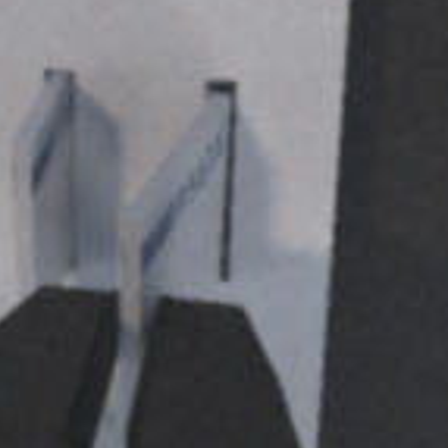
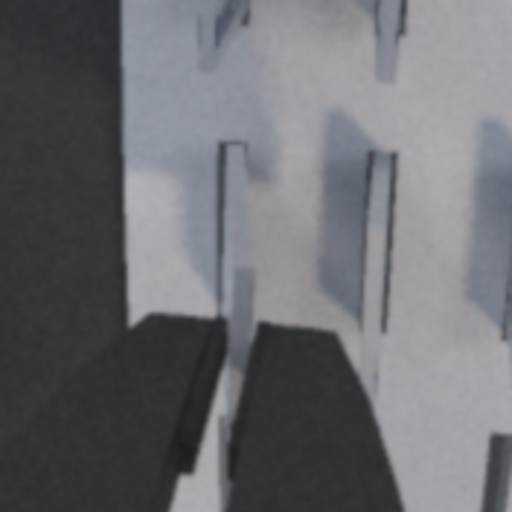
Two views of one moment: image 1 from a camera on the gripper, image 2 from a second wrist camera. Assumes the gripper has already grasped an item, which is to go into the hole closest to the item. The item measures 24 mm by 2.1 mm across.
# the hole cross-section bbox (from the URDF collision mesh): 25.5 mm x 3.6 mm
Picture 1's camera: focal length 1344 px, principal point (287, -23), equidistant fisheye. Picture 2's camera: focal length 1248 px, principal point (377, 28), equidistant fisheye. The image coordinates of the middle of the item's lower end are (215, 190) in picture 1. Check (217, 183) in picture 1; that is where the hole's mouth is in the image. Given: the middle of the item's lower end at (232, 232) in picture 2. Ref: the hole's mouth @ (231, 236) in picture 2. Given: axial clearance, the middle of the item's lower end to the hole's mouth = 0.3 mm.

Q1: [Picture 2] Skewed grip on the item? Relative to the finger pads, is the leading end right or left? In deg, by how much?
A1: 10° left
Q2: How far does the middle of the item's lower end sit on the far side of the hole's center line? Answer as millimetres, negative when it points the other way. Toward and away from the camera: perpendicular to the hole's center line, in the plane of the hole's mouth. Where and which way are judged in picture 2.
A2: -0.7
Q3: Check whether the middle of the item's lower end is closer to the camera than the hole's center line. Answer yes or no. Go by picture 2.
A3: Yes
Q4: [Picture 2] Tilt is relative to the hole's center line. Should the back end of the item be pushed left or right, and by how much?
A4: Left, 9°
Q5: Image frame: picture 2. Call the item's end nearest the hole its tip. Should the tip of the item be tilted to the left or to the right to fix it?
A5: The tip should be tilted to the right.
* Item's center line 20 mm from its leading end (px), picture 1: (166, 271)
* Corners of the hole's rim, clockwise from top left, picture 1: (205, 78), (237, 81), (229, 281), (199, 279)
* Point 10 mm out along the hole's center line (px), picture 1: (209, 223)
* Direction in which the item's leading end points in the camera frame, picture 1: [0.20, -0.27, 0.94]
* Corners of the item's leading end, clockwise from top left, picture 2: (227, 143), (244, 143), (237, 315), (221, 315)
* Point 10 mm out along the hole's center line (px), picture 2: (219, 272)
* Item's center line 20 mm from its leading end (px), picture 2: (236, 311)
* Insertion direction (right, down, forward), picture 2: [0.04, -0.28, 0.96]
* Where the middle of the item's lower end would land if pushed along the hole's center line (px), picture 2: (232, 231)
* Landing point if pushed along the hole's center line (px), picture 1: (215, 189)
